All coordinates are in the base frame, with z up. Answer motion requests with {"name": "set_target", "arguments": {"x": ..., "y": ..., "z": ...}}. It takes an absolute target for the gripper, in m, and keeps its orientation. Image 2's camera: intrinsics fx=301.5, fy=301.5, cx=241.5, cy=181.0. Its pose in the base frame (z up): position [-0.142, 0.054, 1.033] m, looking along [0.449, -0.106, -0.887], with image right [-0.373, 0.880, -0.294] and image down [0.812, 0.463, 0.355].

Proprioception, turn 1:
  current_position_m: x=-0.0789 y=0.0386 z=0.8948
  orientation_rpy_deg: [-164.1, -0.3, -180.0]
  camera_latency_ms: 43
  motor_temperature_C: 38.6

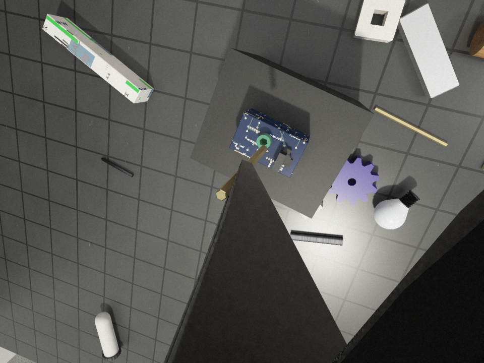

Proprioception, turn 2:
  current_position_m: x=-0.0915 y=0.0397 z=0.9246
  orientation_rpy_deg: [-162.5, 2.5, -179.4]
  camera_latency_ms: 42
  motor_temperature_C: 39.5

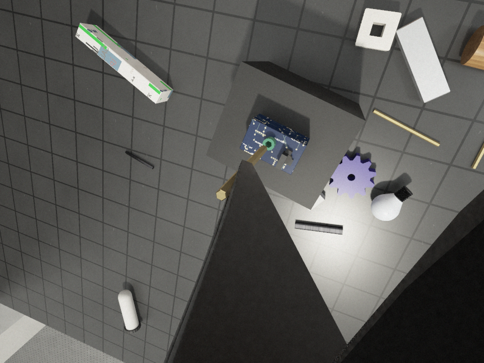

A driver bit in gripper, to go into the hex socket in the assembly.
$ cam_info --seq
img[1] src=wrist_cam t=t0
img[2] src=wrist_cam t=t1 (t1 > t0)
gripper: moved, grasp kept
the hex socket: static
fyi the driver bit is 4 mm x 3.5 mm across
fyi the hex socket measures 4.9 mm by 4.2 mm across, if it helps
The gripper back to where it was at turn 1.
{"name": "set_target", "arguments": {"x": -0.0789, "y": 0.0386, "z": 0.8948}}
